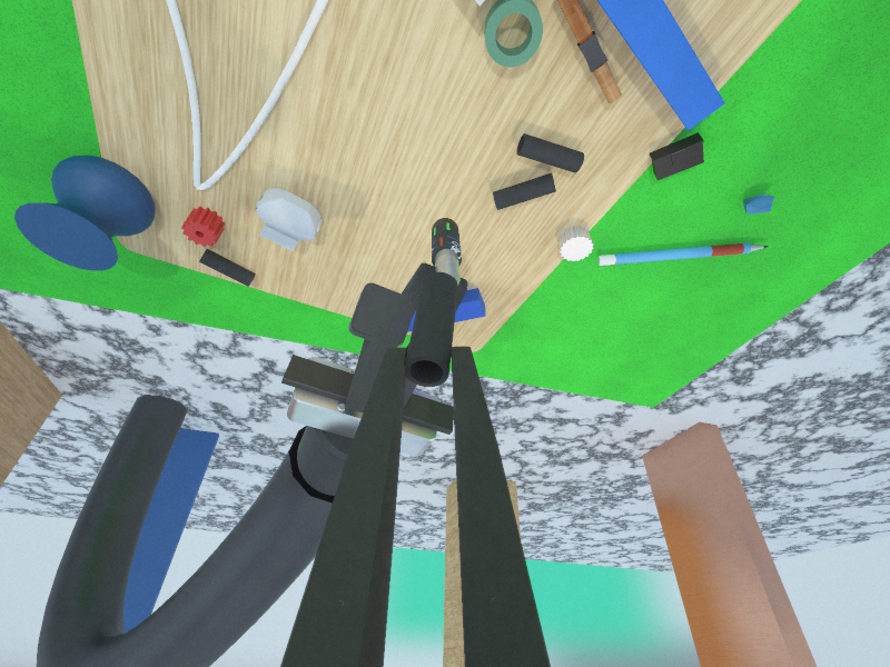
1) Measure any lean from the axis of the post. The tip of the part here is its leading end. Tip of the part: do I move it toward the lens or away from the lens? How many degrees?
Away from the lens, 8°
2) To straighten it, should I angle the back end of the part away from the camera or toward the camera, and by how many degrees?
Toward the camera, 8 degrees
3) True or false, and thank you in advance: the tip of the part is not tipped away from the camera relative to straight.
True
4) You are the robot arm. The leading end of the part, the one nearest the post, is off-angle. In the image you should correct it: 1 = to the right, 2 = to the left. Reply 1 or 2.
2
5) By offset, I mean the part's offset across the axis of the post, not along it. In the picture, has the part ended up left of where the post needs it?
Yes
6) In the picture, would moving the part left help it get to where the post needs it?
No
